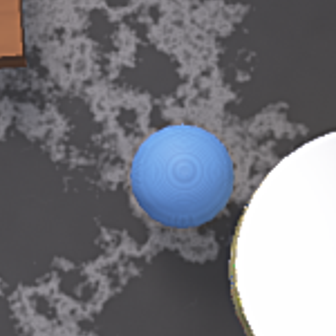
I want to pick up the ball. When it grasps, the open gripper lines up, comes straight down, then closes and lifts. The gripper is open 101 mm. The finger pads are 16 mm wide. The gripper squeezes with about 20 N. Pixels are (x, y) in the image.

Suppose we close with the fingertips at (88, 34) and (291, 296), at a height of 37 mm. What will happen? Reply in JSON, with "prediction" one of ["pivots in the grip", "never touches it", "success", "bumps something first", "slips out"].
{"prediction": "never touches it"}
